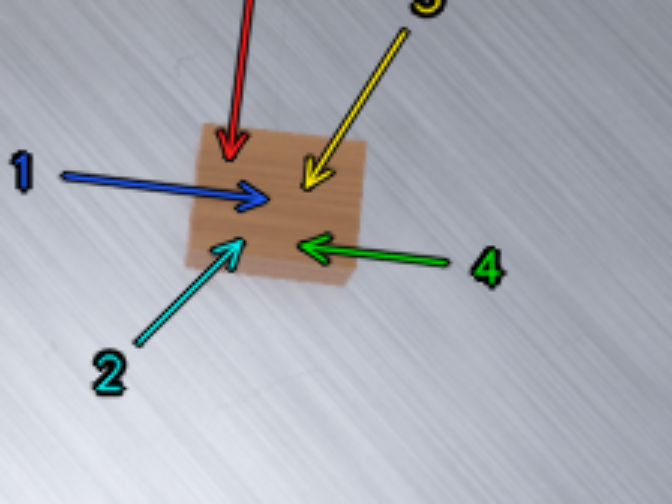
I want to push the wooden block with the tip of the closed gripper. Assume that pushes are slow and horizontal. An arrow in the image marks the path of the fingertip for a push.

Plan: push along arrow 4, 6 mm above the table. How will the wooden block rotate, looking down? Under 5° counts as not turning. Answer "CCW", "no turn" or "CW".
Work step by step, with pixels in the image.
The push goes from (445, 262) to (303, 246).
In the image, it goes mostly left.
The center of mass is at (274, 205).
The push's line passes below the center of mass.
Pushing left, below the center of mass, turns it clockwise.
Answer: CW
